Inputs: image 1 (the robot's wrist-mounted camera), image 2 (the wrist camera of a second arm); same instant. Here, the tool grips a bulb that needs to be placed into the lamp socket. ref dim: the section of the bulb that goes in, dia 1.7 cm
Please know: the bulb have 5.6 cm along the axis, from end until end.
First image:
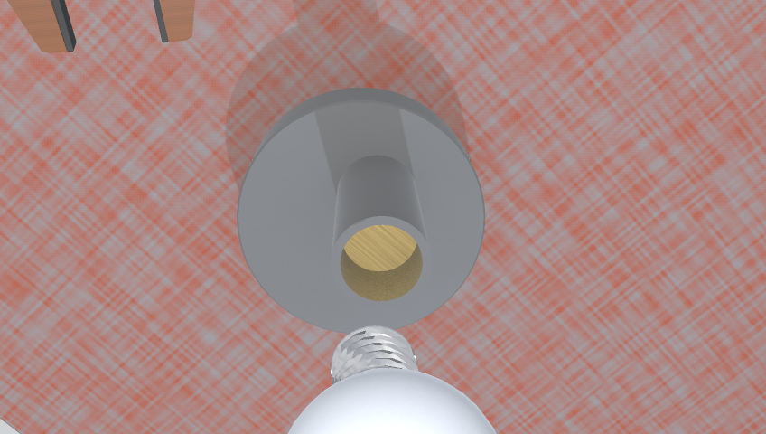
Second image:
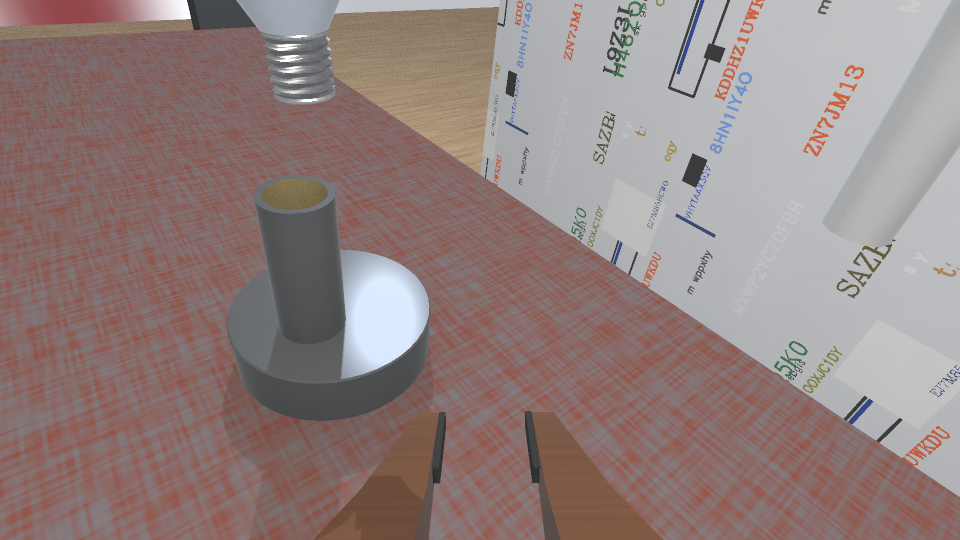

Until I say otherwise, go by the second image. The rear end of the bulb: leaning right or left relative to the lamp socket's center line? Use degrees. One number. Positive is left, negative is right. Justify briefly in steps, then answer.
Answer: Leading end at x=305, y=95
20 mm back along its center line: x=292, y=14
If it were straight, that would be at x=296, y=15
The difference has a component of 4.7 px left
At about 4.22 px/mm, that's 4.7 / 4.22 = 1.1 mm
Its rear end leans asin(1.1 / 20) = 3° that way, so its leading end points right
Answer: +3

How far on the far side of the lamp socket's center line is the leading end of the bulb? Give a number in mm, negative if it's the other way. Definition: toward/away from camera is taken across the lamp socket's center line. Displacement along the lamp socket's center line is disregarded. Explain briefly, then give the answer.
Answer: The second image: leading end at x=305, y=95, lamp socket at x=295, y=193
The first image: leading end at x=373, y=361, lamp socket at x=381, y=263
Let g be the gap along the axis, d the offset away from the second image's camera, and s the offset to the right in the second image
s ≈ 6.1 mm
In the second image it looks 26.4 mm out along the axis: 0.87 g + 0.49 d - 0.01 s = 26.4
In the first image it looks 19.1 mm out along the axis: 0.39 g + 0.87 d + 0.31 s = 19.1
Solving: g = 25.8 mm, d = 8.2 mm
Answer: +8.2

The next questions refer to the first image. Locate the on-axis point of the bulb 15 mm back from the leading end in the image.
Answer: x=379, y=403

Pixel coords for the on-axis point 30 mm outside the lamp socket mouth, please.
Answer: x=385, y=325

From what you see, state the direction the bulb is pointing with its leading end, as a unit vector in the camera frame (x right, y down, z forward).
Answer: [-0.09, -0.33, 0.94]

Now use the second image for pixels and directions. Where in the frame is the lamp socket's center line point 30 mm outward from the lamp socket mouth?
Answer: x=280, y=89

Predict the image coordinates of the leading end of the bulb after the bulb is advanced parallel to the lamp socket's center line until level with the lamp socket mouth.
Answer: x=314, y=178

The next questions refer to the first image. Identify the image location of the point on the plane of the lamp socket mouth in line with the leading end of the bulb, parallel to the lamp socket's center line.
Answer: x=371, y=305

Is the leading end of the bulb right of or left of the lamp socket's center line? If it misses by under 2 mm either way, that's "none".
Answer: left

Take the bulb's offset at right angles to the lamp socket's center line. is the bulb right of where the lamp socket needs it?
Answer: no
